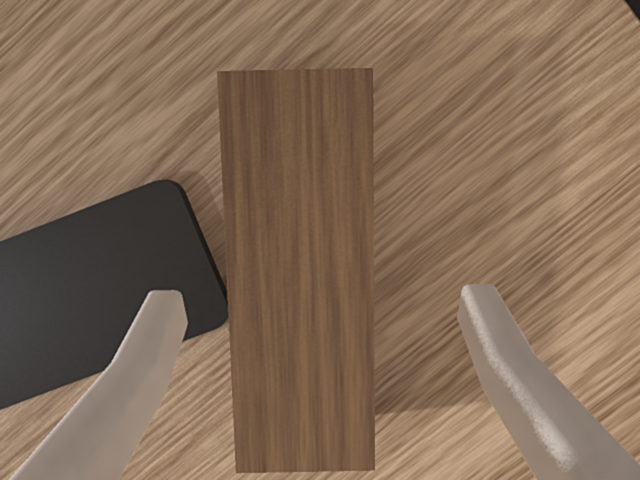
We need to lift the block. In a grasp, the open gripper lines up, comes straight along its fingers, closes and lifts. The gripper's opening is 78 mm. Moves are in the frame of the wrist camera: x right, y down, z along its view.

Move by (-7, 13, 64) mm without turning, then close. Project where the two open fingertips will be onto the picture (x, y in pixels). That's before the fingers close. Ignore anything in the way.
(208, 318) and (398, 314)

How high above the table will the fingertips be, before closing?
52 mm

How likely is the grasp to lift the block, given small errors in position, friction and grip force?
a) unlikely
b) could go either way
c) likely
b
